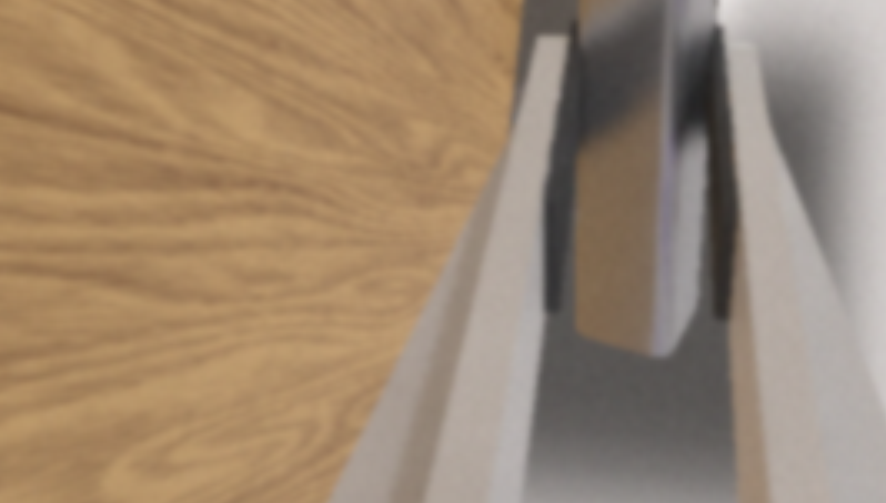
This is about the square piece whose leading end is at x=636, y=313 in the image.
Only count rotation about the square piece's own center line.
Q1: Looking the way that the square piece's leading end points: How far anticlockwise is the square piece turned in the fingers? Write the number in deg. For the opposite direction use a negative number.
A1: -20

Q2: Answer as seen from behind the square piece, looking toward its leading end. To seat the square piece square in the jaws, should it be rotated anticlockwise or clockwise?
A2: Anticlockwise

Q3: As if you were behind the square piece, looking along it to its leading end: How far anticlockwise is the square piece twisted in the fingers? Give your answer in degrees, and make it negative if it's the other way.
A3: -20
